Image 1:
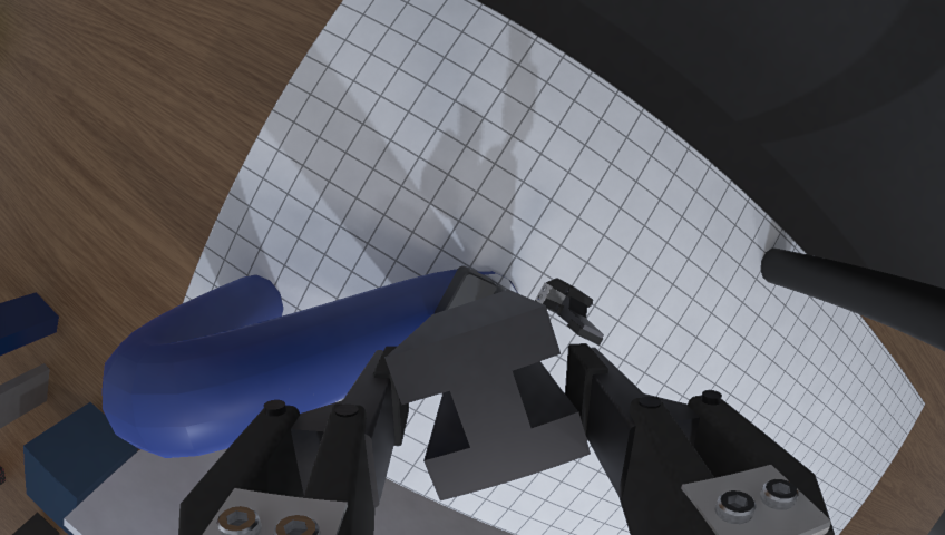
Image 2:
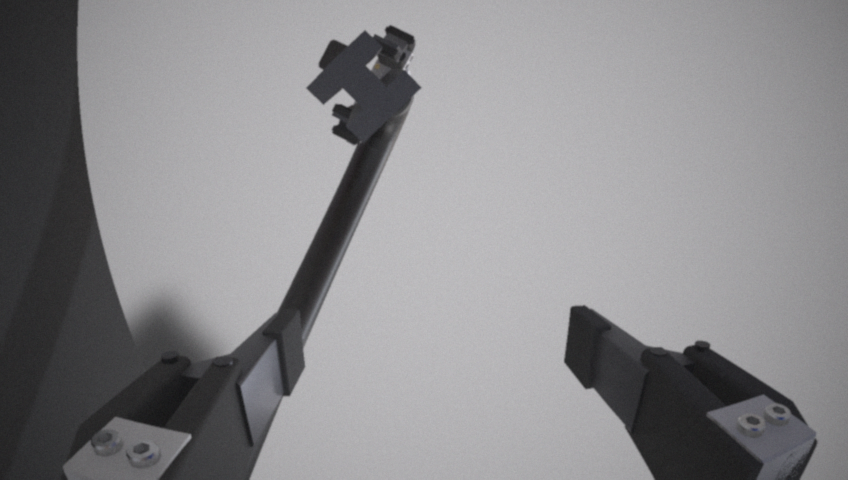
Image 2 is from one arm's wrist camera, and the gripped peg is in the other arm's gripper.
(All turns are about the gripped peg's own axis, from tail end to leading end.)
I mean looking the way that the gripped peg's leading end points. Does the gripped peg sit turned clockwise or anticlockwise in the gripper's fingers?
Anticlockwise

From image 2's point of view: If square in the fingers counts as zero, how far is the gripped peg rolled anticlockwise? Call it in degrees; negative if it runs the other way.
-18.1

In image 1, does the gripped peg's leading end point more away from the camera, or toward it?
Away
